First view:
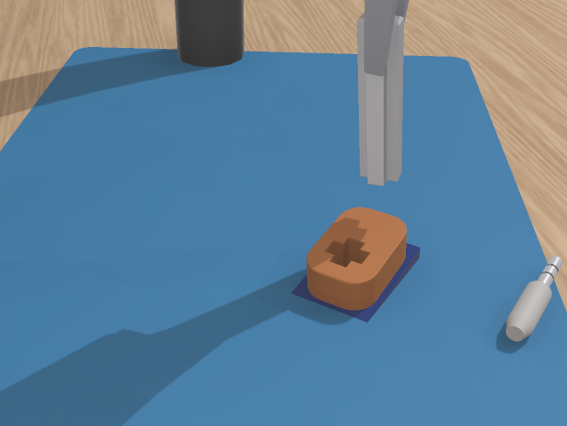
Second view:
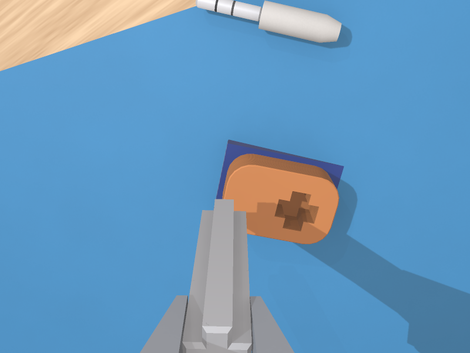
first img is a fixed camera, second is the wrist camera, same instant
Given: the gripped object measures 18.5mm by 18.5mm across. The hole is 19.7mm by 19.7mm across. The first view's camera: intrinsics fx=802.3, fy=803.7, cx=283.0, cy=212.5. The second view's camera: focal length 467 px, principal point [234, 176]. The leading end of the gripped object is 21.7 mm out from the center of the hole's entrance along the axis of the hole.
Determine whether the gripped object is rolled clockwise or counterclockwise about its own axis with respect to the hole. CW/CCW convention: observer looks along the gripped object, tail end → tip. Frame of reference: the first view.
Counterclockwise
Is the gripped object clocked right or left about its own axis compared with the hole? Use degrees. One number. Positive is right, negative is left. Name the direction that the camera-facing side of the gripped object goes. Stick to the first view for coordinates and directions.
10
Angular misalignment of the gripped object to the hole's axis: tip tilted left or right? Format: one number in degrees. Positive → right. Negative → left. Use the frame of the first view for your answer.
1
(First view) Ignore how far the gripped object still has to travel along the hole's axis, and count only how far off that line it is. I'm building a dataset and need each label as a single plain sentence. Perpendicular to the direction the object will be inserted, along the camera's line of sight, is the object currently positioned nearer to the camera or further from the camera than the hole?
It is positioned further from the camera.
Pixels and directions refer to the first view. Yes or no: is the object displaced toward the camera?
No
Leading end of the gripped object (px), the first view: [380, 176]
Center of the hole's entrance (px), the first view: [347, 252]
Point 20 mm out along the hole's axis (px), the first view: [347, 218]
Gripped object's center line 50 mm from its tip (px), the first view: [380, 84]
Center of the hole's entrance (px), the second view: [296, 211]
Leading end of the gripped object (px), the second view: [224, 217]
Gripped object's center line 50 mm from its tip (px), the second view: [220, 286]
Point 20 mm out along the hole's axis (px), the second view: [302, 230]
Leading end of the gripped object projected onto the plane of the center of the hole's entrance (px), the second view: [224, 197]
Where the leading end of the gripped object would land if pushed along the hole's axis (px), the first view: [379, 211]
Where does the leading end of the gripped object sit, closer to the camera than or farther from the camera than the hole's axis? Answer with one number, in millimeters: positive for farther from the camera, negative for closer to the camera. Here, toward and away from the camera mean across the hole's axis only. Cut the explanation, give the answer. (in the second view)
-12.1
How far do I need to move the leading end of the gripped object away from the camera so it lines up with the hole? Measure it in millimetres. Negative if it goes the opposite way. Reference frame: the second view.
12.1
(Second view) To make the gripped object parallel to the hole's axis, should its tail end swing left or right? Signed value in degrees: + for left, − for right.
-1
